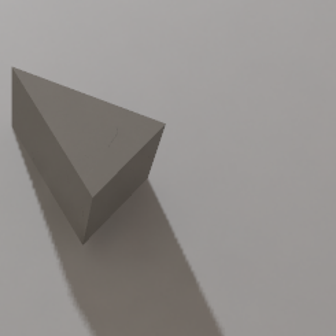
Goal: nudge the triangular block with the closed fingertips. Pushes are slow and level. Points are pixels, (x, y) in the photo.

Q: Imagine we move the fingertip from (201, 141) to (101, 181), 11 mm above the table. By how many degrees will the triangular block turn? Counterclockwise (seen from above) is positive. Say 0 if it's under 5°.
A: -48
